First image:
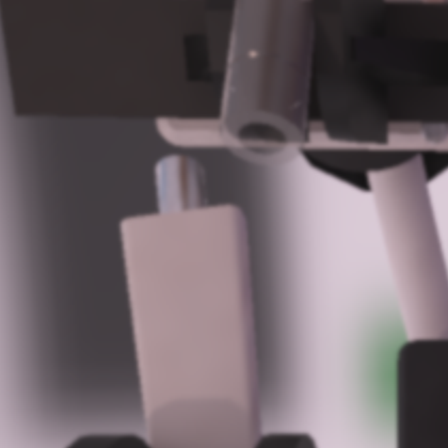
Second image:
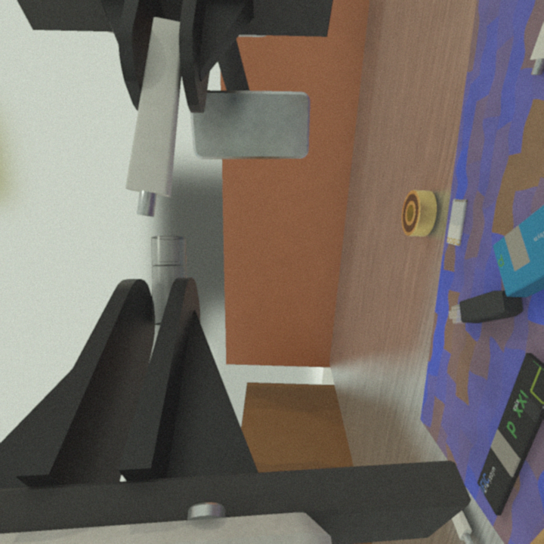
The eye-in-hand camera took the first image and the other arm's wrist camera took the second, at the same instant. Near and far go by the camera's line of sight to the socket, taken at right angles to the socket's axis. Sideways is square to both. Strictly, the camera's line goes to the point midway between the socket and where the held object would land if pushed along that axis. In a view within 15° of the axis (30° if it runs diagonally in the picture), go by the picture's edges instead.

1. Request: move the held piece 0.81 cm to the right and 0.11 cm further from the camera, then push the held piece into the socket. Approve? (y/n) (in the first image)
No. Swing the held piece's back end 11 deg to the left and 2 deg nearer to the camera, pivoting on its tip. Then make that move, and slide it straight in.
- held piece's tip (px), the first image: (179, 168)
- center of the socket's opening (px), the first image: (262, 138)
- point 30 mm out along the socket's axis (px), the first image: (236, 376)
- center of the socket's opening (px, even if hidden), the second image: (168, 237)
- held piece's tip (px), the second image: (145, 215)
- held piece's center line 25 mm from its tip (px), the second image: (156, 128)
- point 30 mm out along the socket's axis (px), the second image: (166, 132)
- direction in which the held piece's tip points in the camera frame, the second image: [-0.15, 0.99, 0.06]
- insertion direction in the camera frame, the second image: [0.03, 1.00, -0.02]
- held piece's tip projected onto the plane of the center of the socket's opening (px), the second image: (145, 239)
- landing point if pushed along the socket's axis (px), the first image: (187, 116)
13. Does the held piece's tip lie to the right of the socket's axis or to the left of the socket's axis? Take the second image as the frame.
left
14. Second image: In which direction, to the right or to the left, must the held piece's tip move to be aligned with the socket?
right
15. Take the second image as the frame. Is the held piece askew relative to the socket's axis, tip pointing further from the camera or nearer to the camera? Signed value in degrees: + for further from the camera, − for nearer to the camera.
8
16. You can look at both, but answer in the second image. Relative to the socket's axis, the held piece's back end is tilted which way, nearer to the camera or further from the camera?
nearer
